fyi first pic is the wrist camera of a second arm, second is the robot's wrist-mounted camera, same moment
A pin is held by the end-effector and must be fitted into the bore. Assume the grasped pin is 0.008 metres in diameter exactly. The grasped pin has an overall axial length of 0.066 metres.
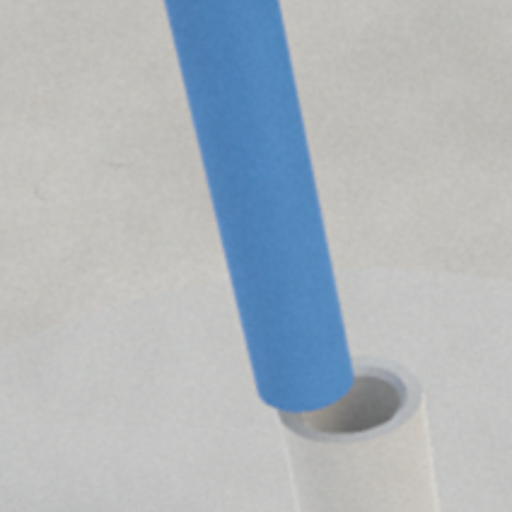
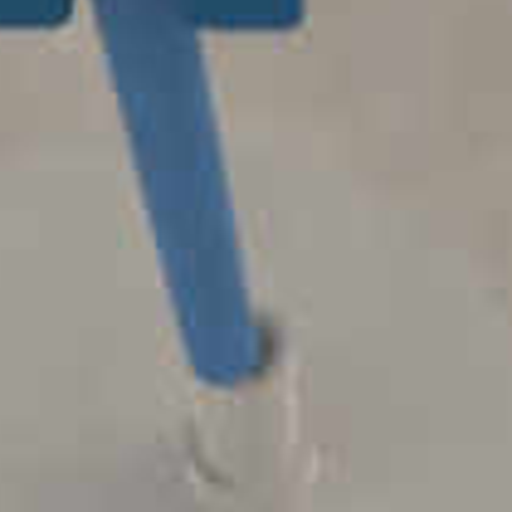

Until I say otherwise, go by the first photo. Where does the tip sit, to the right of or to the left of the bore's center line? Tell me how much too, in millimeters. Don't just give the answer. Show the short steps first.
Tip at (306, 387), bore at (350, 398)
Gap along the axis ≈ 2.6 mm
Pushed straight in, it lands at (311, 412)
Its miss has a component of 40.4 px to the left
Scale that way ≈ 12.15 px/mm
Offset = 40.4 / 12.15 = 3.3 mm
So: 3.3 mm left
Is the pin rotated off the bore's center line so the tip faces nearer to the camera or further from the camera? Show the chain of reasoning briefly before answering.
Tip at (306, 387)
30 mm back along its center line: (234, 57)
If it were straight, that would be at (246, 62)
The difference has a component of 6.7 px further from the camera
At about 6.3 px/mm, that's 6.7 / 6.3 = 1.1 mm
Its tail end leans asin(1.1 / 30) = 2° that way, so its tip points nearer to the camera
So: Nearer
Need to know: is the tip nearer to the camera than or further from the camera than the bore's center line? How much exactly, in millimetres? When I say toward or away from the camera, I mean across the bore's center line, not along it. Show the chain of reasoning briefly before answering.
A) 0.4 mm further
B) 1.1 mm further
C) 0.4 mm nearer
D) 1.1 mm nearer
The first photo: tip at (306, 387), bore at (350, 398)
The second photo: tip at (223, 356), bore at (237, 344)
Let g be the gap along the axis, d the offset away from the first photo's camera, and s the offset to the right in the first photo
s ≈ -3.3 mm
In the first photo it looks 1.4 mm out along the axis: 0.8 g + 0.6 d + 0.01 s = 1.4
In the second photo it looks -1.7 mm across the axis (right is positive): -0.67 d + 0.74 s = -1.7
Solving: g = 2.6 mm, d = -1.1 mm
So: D
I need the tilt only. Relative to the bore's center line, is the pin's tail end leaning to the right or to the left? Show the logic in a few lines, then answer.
Tip at (306, 387)
30 mm back along its center line: (234, 57)
If it were straight, that would be at (246, 62)
The difference has a component of 11.5 px to the left
At about 14.03 px/mm, that's 11.5 / 14.03 = 0.8 mm
Its tail end leans asin(0.8 / 30) = 2° that way, so its tip points to the right
So: Left
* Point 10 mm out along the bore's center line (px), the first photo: (333, 301)
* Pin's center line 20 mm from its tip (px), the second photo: (197, 244)
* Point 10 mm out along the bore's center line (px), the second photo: (231, 292)
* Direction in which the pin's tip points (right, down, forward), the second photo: [0.05, 0.44, 0.89]
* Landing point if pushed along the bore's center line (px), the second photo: (225, 369)
